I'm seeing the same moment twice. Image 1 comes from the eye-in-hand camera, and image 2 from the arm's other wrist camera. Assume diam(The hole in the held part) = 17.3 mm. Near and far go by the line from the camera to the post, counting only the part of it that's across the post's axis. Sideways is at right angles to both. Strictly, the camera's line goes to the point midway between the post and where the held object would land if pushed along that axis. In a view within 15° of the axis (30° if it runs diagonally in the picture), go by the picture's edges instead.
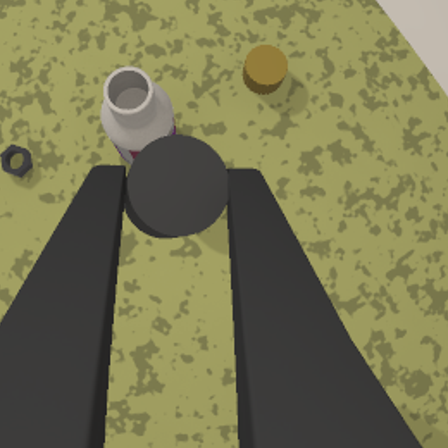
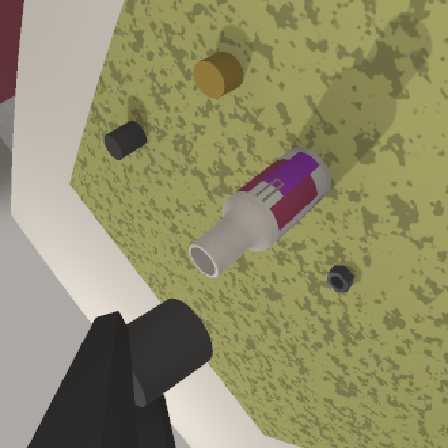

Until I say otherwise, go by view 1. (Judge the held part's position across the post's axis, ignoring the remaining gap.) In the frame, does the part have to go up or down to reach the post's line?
It has to go up in the frame.
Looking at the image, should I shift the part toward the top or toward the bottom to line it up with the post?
Shift it toward the top of the image.
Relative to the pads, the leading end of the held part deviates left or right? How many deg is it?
left, 8 degrees
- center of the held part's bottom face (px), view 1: [165, 196]
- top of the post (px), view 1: [128, 89]
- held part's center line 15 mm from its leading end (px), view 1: [174, 189]
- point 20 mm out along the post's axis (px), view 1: [119, 67]
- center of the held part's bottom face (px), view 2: [188, 330]
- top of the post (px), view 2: [202, 261]
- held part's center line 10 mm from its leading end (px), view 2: [159, 349]
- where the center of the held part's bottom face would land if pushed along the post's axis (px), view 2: [268, 256]
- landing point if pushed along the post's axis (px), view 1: [171, 209]
